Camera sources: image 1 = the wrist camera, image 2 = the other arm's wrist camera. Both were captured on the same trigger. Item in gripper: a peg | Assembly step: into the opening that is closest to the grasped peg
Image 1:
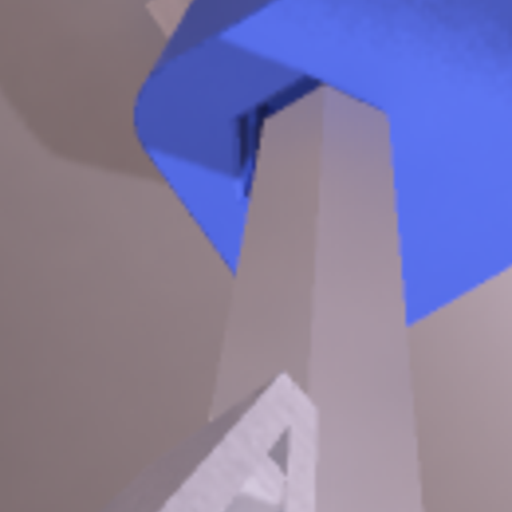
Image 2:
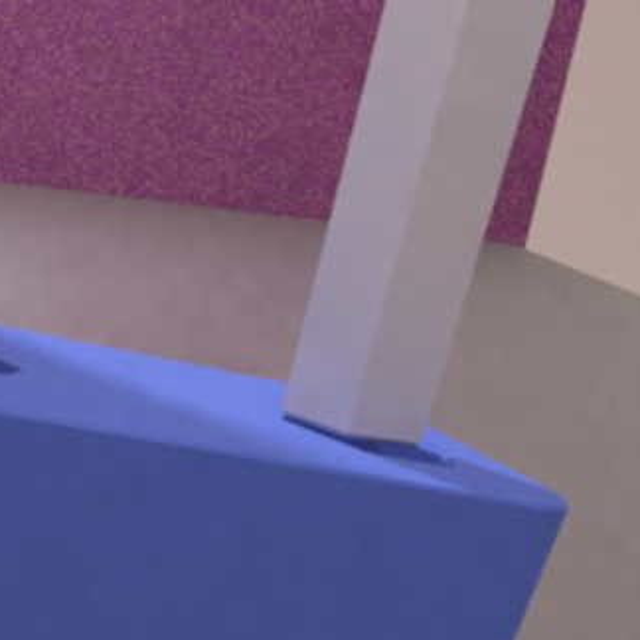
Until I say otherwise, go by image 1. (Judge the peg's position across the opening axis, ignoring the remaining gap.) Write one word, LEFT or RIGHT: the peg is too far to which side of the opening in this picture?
RIGHT
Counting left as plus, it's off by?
-2 mm
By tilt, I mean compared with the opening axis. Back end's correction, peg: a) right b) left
b
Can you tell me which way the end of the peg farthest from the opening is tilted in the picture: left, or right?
Right
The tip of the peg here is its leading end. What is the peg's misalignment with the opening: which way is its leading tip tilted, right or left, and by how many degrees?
Left, 2 degrees
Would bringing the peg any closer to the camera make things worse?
Yes
